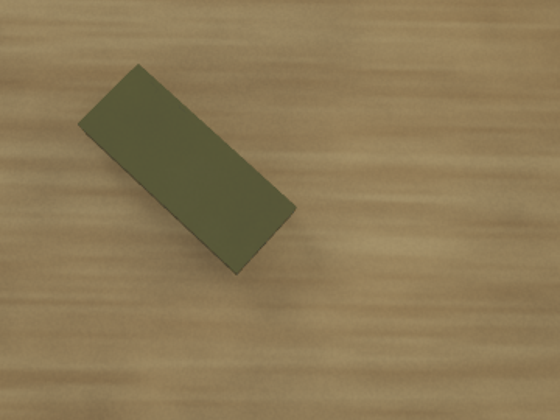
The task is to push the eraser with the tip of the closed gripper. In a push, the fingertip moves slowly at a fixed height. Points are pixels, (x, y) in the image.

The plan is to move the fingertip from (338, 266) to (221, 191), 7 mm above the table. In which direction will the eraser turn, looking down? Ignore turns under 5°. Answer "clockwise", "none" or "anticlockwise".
none

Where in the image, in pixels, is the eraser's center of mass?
(187, 169)

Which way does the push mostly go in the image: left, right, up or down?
left
